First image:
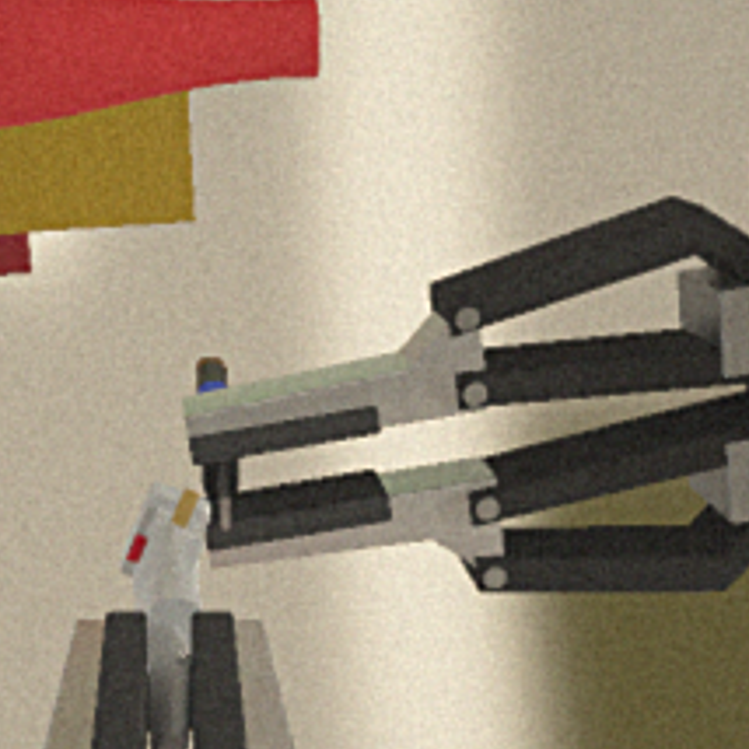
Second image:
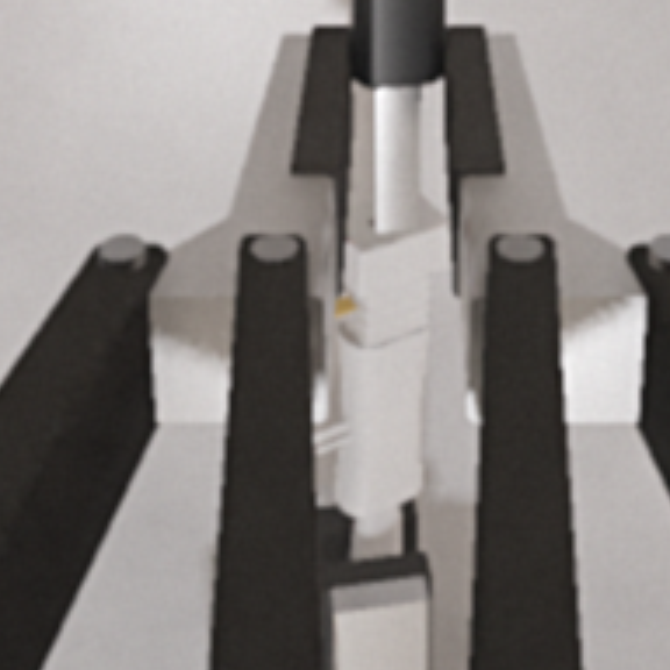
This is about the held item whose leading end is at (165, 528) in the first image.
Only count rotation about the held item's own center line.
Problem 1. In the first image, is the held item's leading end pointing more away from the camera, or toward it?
away
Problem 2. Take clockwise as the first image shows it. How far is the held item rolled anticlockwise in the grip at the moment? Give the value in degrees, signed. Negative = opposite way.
-22
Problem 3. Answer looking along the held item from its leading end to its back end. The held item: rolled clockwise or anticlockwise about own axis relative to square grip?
anticlockwise
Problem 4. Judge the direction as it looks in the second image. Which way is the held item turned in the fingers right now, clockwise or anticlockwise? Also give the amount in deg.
22 degrees anticlockwise
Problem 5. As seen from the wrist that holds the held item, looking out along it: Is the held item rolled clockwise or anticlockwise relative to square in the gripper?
clockwise
